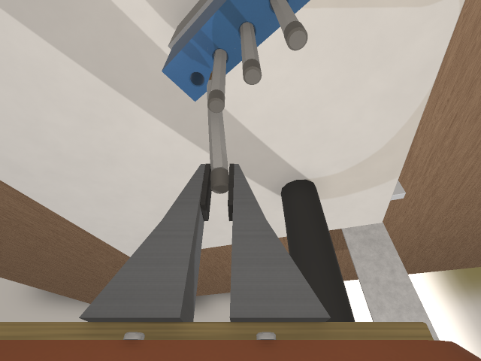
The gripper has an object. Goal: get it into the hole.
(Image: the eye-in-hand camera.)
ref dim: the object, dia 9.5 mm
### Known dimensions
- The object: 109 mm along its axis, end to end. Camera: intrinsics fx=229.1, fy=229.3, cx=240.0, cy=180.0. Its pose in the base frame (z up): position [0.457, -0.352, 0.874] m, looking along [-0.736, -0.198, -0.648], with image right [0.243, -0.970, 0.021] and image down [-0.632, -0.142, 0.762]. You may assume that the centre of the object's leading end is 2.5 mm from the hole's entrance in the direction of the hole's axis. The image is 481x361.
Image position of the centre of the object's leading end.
(212, 71)

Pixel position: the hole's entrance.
(197, 79)

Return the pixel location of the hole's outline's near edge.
(198, 72)

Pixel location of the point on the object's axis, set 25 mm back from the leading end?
(213, 90)

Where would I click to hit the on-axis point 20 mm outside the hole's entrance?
(194, 92)

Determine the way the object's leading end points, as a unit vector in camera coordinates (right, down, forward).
[-0.11, -0.81, 0.58]

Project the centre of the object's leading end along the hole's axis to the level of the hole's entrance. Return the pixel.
(212, 70)

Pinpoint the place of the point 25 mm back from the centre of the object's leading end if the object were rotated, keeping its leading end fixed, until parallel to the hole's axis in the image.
(210, 87)

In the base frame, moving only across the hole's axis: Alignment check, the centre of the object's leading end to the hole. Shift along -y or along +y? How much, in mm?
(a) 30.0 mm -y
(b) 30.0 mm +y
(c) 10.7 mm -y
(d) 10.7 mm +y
d

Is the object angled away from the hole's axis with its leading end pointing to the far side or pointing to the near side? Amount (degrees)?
3 degrees to the near side

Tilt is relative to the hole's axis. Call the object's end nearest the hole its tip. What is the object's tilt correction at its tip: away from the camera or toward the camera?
The tip needs 3° away from the camera.

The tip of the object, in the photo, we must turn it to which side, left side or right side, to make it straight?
right

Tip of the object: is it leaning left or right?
Left.

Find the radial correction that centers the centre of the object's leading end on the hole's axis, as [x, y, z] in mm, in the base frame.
[-10.2, 10.7, 0.0]

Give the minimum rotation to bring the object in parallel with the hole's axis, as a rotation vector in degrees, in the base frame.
[-6, 3, 0]

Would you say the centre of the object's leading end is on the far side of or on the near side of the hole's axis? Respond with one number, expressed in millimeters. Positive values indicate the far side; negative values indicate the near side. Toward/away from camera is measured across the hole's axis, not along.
-10.6

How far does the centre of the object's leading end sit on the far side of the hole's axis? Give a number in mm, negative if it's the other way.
-10.6

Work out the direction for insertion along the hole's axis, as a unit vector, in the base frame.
[0.00, 0.00, -1.00]
